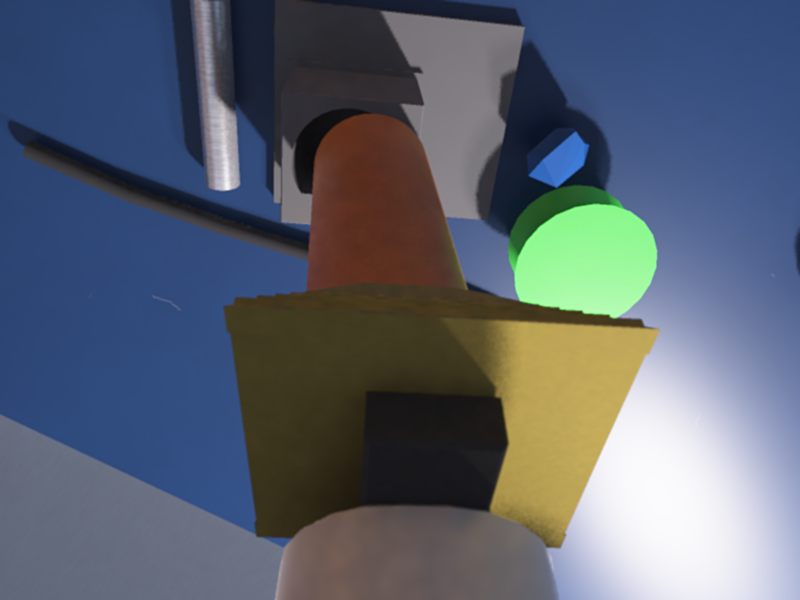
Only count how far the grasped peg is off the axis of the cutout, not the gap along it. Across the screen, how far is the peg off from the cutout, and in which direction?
7 mm to the right
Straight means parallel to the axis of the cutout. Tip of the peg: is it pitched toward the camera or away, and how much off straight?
Toward, 4°
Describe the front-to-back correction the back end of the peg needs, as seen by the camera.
Leaning toward the camera
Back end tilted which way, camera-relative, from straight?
Away from the camera.
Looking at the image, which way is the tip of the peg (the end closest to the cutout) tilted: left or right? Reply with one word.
left
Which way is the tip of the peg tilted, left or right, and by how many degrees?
Left, 3 degrees
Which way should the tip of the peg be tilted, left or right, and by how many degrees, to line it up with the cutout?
Right, 3 degrees
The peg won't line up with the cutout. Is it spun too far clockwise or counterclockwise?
It's spun 2° too far counterclockwise.
